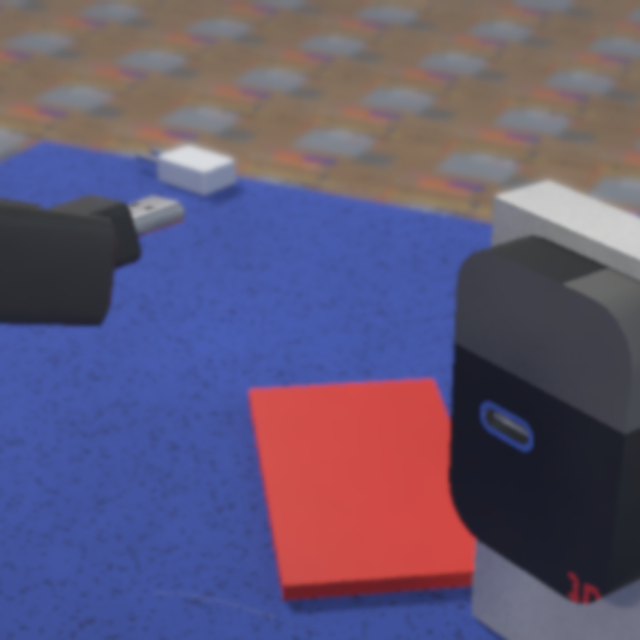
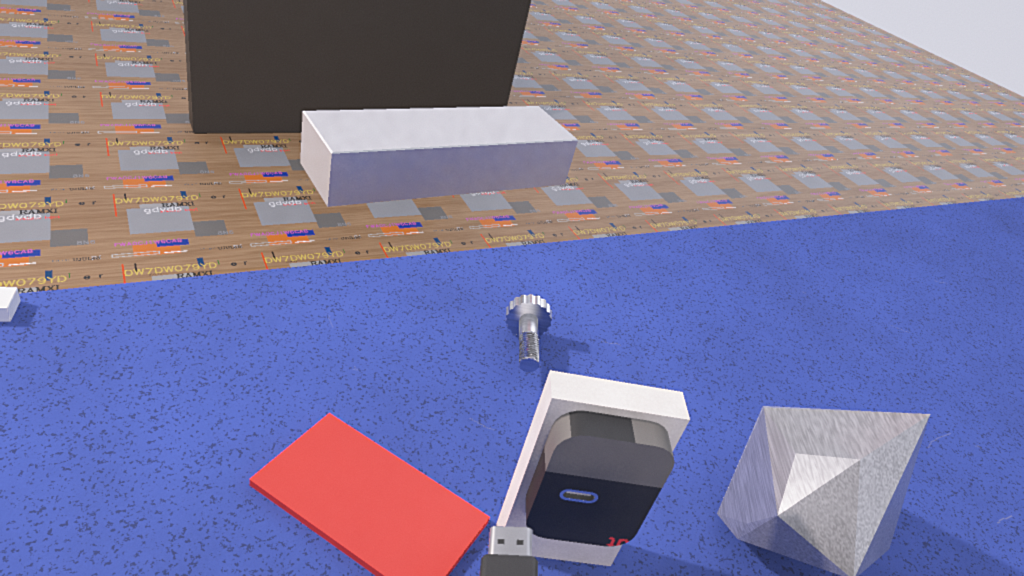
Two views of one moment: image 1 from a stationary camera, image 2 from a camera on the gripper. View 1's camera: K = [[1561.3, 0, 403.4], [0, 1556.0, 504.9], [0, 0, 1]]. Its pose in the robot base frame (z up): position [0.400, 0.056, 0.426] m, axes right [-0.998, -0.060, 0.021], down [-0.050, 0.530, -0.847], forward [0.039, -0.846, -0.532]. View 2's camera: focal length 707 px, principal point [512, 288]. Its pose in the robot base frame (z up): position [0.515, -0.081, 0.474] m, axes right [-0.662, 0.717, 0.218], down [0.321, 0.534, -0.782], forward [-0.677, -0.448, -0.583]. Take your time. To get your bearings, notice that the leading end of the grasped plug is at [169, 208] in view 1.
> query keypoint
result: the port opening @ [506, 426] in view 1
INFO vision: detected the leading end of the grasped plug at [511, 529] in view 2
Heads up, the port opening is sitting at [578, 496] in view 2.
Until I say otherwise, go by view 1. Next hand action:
Swing the grasped plug's tail end 3.9° toward the top of the picture and 4.2° nearer to the camera, pivoting on its tip. Twist it 12.1° clockwise, as seen from its tail end. Shift the grasped plug 38.5 mm toward the bottom of the picture and 5.8 mm nearer to the camera. Then slide it straight in.
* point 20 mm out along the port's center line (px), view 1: [386, 474]
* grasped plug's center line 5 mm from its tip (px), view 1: [132, 221]
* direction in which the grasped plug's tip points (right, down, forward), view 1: [0.79, -0.39, 0.47]
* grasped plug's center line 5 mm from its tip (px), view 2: [510, 553]
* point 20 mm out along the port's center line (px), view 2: [585, 565]
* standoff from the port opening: 33.8 mm
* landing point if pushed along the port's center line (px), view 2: [511, 402]
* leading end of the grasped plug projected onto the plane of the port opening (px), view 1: [390, 151]

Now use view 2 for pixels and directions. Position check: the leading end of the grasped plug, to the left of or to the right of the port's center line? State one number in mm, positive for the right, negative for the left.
-15.4

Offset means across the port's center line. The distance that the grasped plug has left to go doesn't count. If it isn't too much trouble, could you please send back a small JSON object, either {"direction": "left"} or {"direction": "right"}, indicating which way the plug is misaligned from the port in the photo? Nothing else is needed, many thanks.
{"direction": "left"}

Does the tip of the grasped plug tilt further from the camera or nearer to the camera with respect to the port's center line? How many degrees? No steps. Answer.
nearer, 4.8°

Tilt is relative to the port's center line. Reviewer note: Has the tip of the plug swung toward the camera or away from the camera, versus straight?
The tip has swung 4.8° toward the camera.
